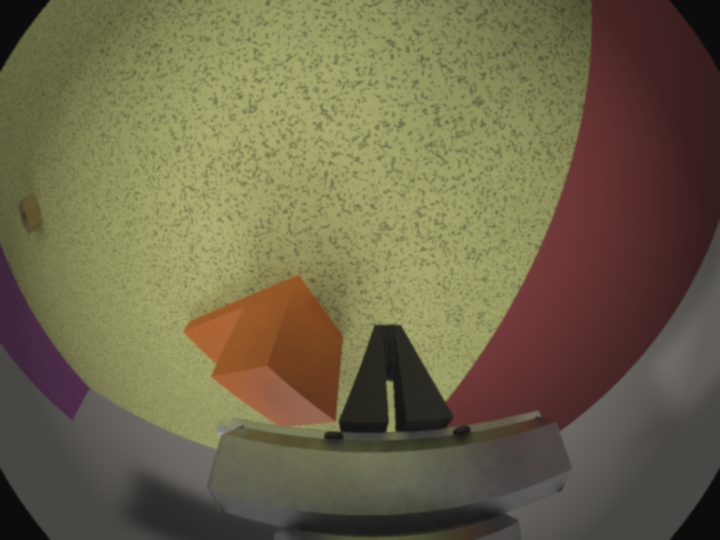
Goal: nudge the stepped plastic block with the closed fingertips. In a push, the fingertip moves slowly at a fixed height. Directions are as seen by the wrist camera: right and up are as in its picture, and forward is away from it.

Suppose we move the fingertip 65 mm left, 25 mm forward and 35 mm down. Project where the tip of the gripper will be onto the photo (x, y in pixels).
(265, 378)

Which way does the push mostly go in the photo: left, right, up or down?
left

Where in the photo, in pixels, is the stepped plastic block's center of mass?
(270, 350)

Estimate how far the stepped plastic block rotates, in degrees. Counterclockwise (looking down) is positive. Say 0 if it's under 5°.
0

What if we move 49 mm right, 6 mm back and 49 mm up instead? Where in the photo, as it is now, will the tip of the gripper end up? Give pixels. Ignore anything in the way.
(497, 219)

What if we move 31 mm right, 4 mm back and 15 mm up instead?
(459, 299)
